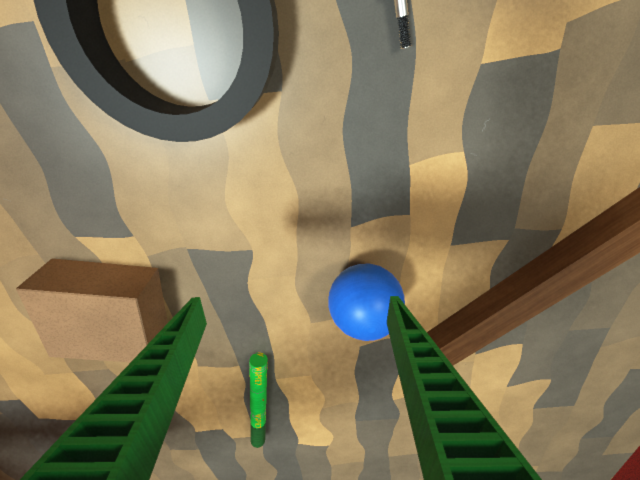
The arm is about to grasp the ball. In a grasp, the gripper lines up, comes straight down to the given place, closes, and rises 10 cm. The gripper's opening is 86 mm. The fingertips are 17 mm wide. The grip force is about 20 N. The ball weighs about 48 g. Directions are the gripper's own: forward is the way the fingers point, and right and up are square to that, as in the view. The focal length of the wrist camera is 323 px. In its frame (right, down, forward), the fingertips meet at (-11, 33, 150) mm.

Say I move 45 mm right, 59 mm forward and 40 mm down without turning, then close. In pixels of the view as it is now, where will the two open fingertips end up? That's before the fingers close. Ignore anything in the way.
(305, 291) and (430, 290)

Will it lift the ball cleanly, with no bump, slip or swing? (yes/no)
yes
